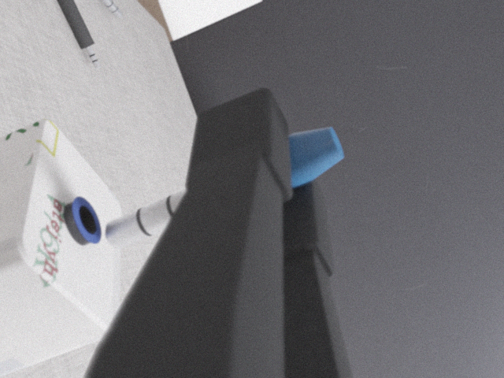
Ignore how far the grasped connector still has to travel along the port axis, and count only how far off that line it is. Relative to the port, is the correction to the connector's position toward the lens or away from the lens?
Toward the lens

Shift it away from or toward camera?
Toward

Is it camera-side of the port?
No.

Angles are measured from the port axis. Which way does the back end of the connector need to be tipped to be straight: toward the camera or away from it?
The back end needs to be tipped away from the camera.

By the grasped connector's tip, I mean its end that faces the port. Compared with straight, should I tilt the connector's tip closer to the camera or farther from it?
Closer to the camera.

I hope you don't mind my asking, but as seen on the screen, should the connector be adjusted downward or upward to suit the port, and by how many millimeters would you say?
Upward, 5.2 mm

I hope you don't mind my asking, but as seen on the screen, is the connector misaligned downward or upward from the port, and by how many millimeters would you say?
Downward, 5.2 mm

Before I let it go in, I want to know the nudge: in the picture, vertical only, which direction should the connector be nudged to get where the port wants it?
Up
